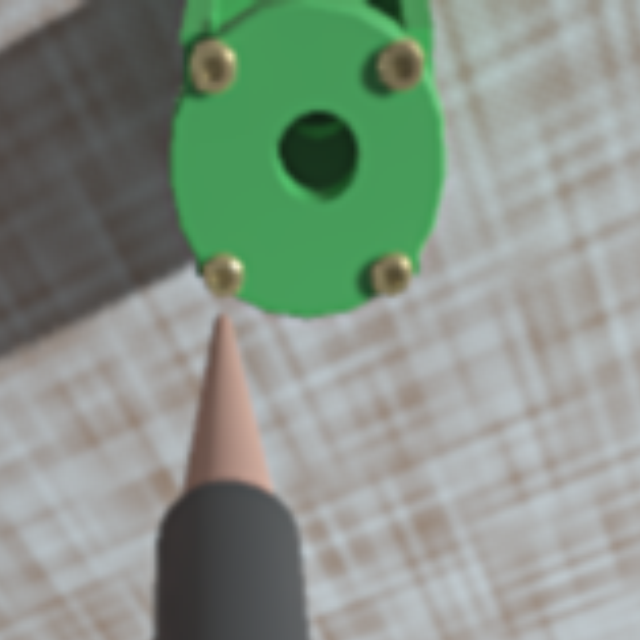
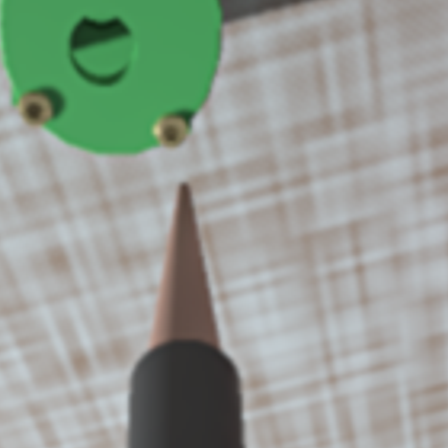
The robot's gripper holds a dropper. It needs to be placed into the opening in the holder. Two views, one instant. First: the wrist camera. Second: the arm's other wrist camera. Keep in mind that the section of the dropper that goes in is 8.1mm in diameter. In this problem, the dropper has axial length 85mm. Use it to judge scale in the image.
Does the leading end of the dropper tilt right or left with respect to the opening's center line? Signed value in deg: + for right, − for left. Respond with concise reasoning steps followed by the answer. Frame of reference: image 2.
Leading end at x=183, y=189
30 mm back along its center line: x=185, y=337
If it were straight, that would be at x=203, y=334
The difference has a component of 18.6 px left
At about 10.0 px/mm, that's 18.6 / 10.0 = 1.9 mm
Its back end leans asin(1.9 / 30) = 4° that way, so its leading end points right
=> +4
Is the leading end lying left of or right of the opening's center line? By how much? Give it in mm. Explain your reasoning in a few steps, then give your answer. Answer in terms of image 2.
Leading end at x=183, y=189, opening at x=102, y=50
Gap along the axis ≈ 38.6 mm
Pushed straight in, it lands at x=165, y=56
Its miss has a component of 62.6 px right
Scale that way ≈ 7.18 px/mm
Offset = 62.6 / 7.18 = 8.7 mm
=> Right, 8.7 mm
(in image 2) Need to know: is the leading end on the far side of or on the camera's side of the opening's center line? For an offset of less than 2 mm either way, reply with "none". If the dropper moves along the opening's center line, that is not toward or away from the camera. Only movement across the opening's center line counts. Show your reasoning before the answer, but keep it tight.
Image 2: leading end at x=183, y=189, opening at x=102, y=50
Image 1: leading end at x=222, y=322, opening at x=317, y=158
Let g be the gap along the axis, d the offset away from image 2's camera, and s the offset to the right in image 2
s ≈ 8.7 mm
In image 2 it looks 13.8 mm out along the axis: 0.34 g + 0.94 d - 0.07 s = 13.8
In image 1 it looks 12.8 mm out along the axis: 0.32 g - 0.93 d + 0.21 s = 12.8
Solving: g = 38.4 mm, d = 1.4 mm
=> none
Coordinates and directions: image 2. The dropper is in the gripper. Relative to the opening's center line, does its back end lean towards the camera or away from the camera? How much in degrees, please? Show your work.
If it were straight, the dropper would be seen about 26° from end-on
It's seen about 26° from end-on
Its back end leans 26 - 26 = 0°
=> 0°
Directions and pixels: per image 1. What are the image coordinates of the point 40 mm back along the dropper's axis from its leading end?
x=228, y=559
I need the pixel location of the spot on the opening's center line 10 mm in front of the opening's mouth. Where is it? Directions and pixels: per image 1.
x=317, y=193
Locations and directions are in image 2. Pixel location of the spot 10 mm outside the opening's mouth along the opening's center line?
x=103, y=80
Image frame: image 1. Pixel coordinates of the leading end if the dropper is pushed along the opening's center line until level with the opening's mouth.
x=238, y=165
